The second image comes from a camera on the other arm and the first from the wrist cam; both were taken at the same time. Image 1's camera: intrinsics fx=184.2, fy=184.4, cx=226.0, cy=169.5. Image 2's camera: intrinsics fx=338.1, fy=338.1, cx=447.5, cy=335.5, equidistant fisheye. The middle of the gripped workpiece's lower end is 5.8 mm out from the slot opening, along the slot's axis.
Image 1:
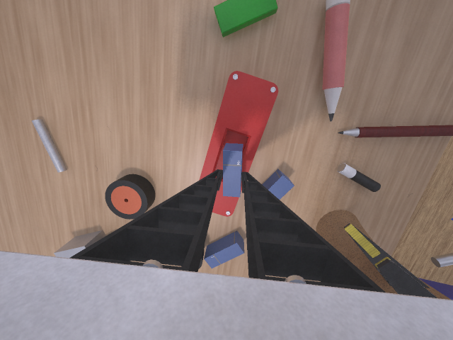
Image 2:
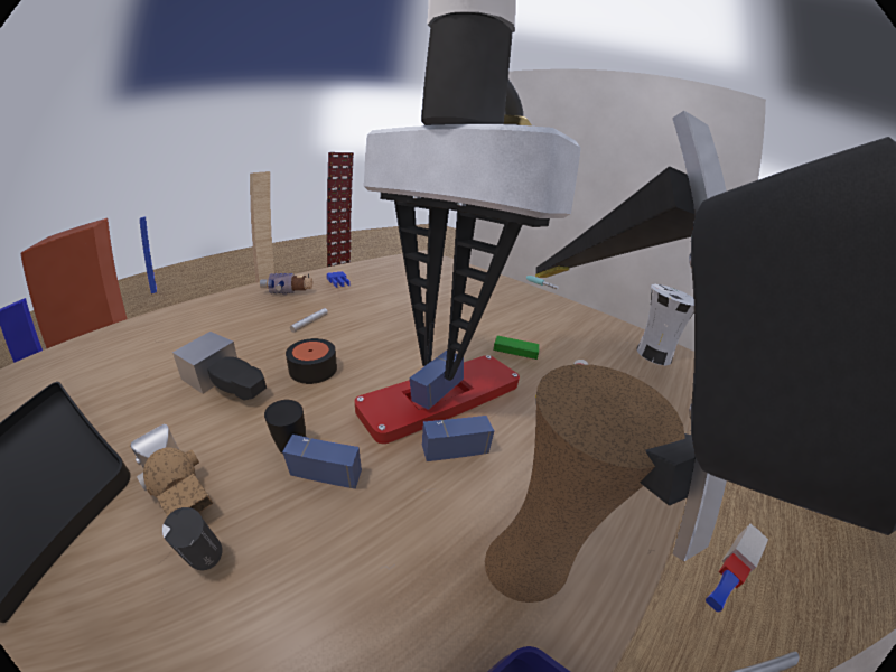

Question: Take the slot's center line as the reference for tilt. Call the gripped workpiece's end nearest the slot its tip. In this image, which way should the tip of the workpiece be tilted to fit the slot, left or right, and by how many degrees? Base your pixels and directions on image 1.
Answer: Left, 3 degrees
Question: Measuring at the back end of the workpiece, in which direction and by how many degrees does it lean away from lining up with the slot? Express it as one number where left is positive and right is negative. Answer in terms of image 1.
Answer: +3°
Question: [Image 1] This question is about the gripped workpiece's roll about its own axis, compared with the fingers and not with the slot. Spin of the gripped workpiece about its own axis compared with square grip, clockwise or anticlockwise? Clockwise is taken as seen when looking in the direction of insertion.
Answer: anticlockwise
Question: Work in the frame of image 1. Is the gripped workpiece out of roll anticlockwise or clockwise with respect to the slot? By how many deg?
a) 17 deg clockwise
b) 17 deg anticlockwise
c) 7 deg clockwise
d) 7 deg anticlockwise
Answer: b
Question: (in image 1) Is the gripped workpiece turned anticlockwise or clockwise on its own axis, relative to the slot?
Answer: anticlockwise
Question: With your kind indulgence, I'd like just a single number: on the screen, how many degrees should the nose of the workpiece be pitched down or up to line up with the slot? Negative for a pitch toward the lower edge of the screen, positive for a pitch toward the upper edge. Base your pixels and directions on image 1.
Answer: -7°
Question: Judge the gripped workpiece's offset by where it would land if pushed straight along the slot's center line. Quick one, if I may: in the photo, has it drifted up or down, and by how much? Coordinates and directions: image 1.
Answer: Down, 6.1 mm
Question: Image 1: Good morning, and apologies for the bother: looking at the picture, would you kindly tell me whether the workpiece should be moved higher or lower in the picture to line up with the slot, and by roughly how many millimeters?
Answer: Higher, by 6.1 mm
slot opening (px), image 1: [230, 157]
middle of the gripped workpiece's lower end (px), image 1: [233, 165]
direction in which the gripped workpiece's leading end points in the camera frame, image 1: [0.12, -0.40, 0.91]
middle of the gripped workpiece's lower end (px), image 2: [438, 389]
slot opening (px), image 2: [438, 390]
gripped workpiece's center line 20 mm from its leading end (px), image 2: [437, 369]
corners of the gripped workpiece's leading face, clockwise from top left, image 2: [411, 401], [447, 372], [463, 379], [428, 410]
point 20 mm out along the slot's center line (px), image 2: [440, 369]
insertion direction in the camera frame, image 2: [-0.09, 0.88, 0.46]
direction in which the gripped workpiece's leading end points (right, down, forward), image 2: [0.02, 0.86, 0.51]
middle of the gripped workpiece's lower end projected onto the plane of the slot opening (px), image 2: [438, 395]
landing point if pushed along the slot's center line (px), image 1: [234, 163]
